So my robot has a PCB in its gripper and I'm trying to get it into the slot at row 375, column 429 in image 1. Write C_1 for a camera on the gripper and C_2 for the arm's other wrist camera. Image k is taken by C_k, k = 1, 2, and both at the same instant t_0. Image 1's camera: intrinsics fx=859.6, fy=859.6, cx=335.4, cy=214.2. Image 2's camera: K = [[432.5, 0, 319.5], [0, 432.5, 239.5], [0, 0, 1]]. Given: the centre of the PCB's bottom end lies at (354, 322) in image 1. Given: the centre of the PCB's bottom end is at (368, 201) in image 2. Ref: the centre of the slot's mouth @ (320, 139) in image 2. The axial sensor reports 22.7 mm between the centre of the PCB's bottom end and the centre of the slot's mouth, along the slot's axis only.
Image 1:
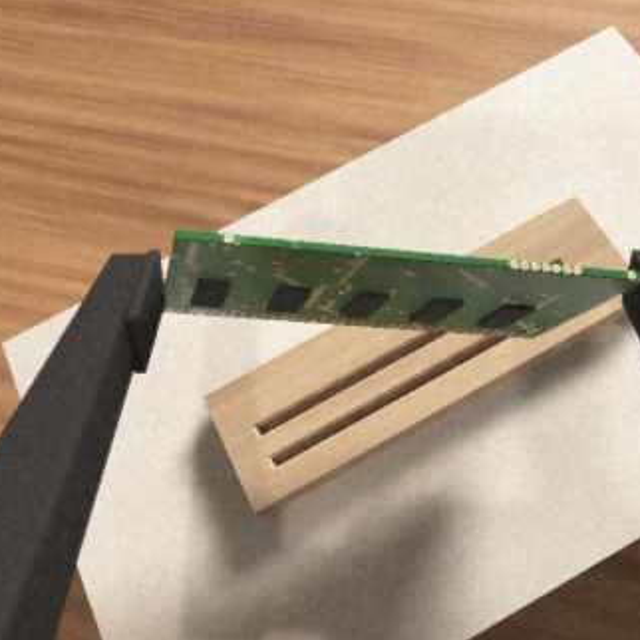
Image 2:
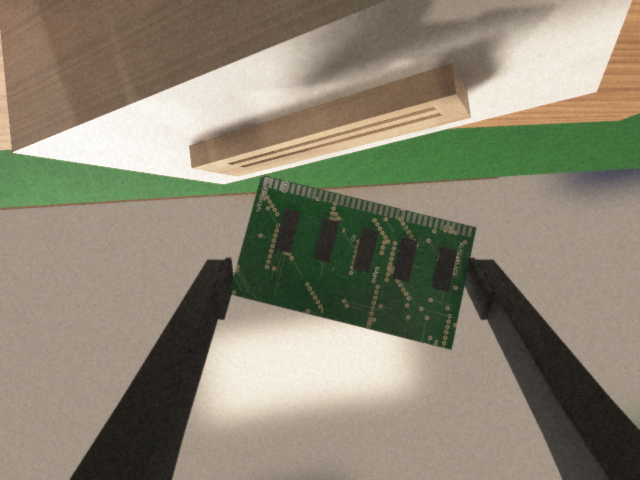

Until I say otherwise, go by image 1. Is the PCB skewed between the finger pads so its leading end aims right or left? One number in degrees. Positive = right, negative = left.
-14
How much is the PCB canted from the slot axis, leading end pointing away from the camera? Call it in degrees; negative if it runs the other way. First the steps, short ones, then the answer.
Leading end at (354, 322)
30 mm back along its center line: (400, 280)
If it were straight, that would be at (335, 265)
The difference has a component of 23.9 px toward the camera
At about 5.39 px/mm, that's 23.9 / 5.39 = 4.4 mm
Its rear end leans asin(4.4 / 30) = 8° that way, so its leading end points away from the camera
So: 8
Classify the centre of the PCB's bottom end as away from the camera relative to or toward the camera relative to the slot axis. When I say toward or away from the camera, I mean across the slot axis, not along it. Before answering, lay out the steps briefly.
Image 1: leading end at (354, 322), slot at (429, 375)
Image 2: leading end at (368, 201), slot at (320, 139)
Let g be the gap along the axis, d the offset away from image 1's camera, and s the offset to the right in image 1
s ≈ -13.0 mm
In image 1 it looks 11.9 mm out along the axis: 0.27 g + 0.96 d + 0.12 s = 11.9
In image 2 it looks 23.4 mm out along the axis: 0.96 g + 0.27 d + 0.04 s = 23.4
Solving: g = 22.8 mm, d = 7.6 mm
So: away
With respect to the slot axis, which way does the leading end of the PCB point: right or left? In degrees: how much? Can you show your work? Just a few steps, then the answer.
Leading end at (354, 322)
30 mm back along its center line: (400, 280)
If it were straight, that would be at (335, 265)
The difference has a component of 59.4 px right
At about 5.82 px/mm, that's 59.4 / 5.82 = 10.2 mm
Its rear end leans asin(10.2 / 30) = 20° that way, so its leading end points left
So: 20° left
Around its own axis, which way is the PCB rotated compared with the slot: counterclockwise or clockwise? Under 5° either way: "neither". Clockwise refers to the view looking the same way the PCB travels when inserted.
clockwise
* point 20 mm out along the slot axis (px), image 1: (426, 348)
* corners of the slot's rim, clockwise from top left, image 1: (275, 455), (572, 290), (578, 298), (279, 464)
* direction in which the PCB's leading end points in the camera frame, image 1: [-0.24, 0.35, 0.90]
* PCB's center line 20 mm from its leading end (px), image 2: (355, 255)
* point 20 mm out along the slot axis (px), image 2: (327, 196)
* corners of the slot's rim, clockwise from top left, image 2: (231, 162), (429, 108), (430, 110), (234, 163)
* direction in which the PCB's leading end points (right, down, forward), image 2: [0.24, -0.96, 0.13]
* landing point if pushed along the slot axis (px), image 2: (359, 138)
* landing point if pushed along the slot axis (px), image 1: (365, 355)
